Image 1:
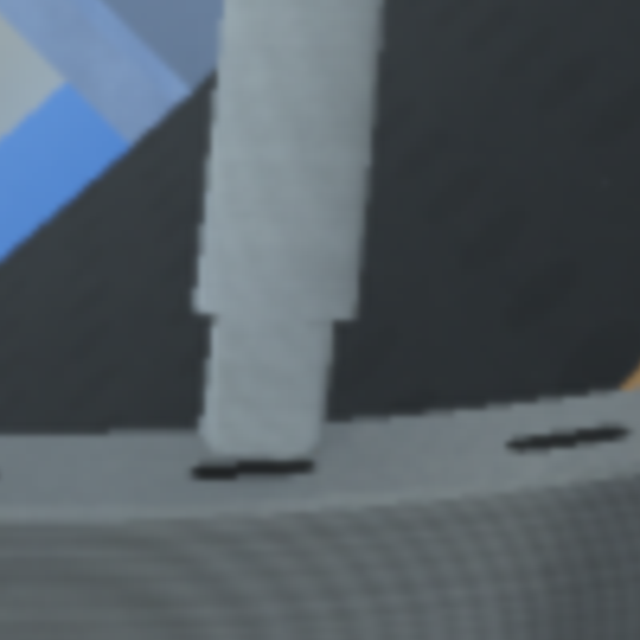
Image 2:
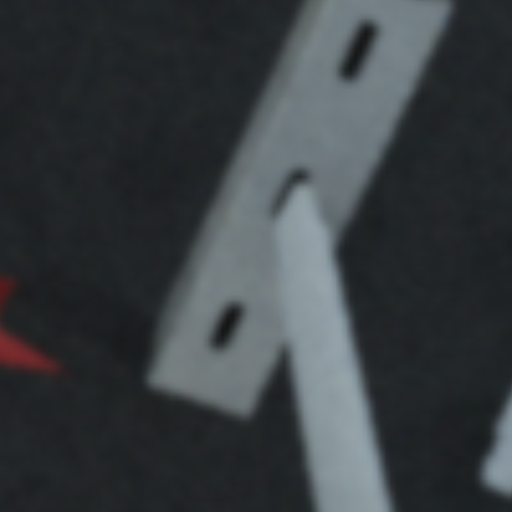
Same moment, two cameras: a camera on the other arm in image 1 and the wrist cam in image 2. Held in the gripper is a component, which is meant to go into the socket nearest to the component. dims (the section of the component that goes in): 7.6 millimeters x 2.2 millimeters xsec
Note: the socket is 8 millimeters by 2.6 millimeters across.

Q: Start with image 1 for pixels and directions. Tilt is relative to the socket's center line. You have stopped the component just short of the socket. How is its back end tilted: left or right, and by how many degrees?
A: Right, 7.3°
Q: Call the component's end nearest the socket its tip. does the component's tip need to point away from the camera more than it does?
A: yes
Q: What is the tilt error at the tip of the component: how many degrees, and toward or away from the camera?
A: 11.3° toward the camera
